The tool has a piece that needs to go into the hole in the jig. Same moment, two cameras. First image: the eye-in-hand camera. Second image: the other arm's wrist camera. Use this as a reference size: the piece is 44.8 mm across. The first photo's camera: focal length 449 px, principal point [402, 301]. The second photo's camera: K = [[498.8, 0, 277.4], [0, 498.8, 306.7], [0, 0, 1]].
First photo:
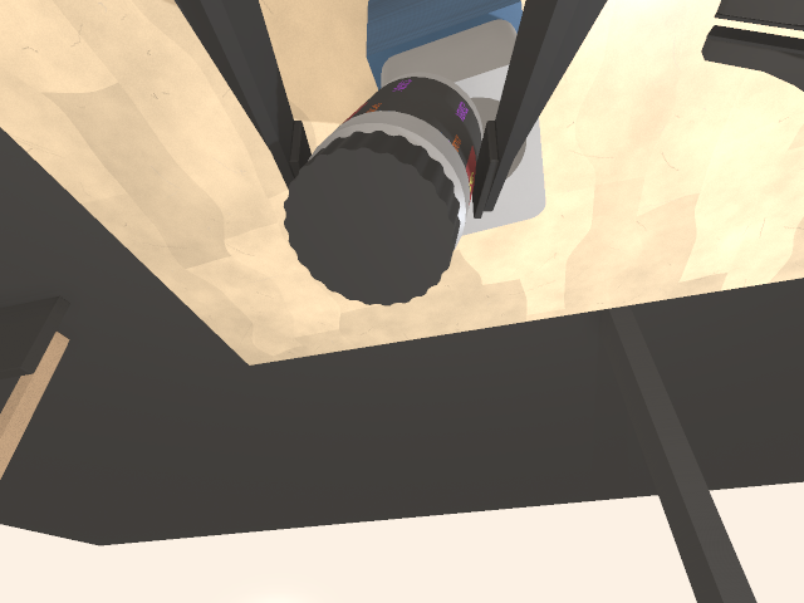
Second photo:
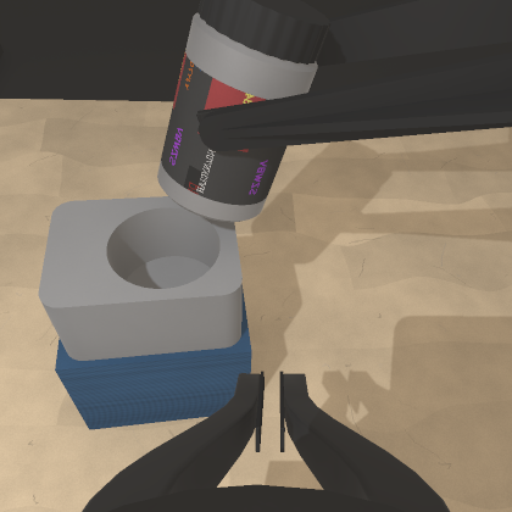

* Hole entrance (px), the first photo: [470, 151]
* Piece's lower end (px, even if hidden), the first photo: [422, 137]
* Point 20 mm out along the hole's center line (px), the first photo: [476, 181]
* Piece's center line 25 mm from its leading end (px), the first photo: [408, 162]
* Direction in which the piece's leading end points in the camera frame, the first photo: [0.21, -0.60, 0.77]
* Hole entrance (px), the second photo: [164, 245]
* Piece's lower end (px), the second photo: [210, 192]
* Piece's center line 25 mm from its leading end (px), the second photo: [227, 137]
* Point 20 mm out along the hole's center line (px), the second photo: [158, 208]
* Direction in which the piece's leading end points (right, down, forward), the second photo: [-0.35, 0.72, 0.61]
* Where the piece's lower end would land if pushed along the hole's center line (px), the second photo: [211, 216]
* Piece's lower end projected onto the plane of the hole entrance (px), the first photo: [420, 118]
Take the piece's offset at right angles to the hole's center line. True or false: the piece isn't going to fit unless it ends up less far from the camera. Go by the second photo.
True
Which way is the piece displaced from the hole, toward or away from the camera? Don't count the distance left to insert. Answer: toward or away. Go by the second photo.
away
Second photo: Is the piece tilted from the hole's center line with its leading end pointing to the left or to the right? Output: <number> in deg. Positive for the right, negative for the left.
-18
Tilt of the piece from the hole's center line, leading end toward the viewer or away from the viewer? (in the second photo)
Toward
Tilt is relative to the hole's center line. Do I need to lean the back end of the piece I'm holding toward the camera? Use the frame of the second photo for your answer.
Yes.
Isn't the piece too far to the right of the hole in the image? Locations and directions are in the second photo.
Yes
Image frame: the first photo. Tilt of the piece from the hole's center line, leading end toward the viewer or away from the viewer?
Away
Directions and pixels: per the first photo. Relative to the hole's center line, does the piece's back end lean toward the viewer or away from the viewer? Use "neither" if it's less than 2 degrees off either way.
Toward
